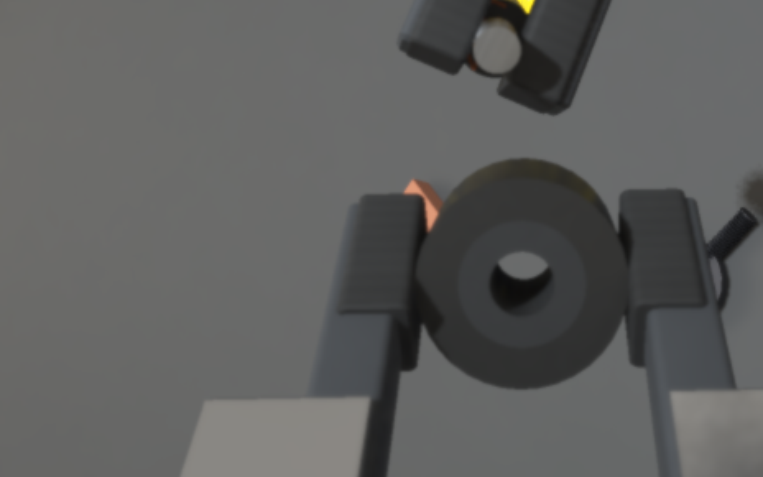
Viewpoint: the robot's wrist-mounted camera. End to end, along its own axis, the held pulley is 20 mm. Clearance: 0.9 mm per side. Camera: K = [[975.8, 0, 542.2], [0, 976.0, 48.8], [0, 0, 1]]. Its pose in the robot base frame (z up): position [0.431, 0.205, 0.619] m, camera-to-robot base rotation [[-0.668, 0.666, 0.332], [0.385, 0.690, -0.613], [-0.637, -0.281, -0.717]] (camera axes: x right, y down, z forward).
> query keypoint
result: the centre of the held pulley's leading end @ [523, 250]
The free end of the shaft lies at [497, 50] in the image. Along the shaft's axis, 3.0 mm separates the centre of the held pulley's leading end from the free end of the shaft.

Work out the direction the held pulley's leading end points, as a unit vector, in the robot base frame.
[0.31, -0.64, -0.70]
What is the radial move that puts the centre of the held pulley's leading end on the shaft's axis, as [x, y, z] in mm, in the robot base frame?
[-20.3, -22.2, 14.5]
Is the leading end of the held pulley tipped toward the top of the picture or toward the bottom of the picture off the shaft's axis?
down
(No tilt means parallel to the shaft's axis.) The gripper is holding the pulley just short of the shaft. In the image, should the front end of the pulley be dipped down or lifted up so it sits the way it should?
up
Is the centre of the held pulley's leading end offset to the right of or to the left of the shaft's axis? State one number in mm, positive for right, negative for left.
4.3
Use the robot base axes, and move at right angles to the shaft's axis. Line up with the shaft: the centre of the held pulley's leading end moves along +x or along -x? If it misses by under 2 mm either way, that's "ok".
-x
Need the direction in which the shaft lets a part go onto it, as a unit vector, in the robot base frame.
[0.30, -0.70, -0.65]
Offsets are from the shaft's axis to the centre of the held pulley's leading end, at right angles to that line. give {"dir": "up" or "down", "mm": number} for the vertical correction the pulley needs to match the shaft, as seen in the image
{"dir": "up", "mm": 33.1}
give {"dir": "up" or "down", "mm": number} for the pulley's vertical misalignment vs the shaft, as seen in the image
{"dir": "down", "mm": 33.1}
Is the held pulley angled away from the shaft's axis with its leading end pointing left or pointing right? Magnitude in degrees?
right, 3 degrees
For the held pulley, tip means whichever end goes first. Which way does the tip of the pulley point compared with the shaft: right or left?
Right
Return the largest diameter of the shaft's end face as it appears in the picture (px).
47 px
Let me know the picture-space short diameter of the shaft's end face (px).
46 px
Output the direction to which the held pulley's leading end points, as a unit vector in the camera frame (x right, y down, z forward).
[0.00, -0.04, 1.00]
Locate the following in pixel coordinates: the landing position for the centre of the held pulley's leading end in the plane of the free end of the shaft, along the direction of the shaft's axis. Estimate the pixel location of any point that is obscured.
[523, 245]
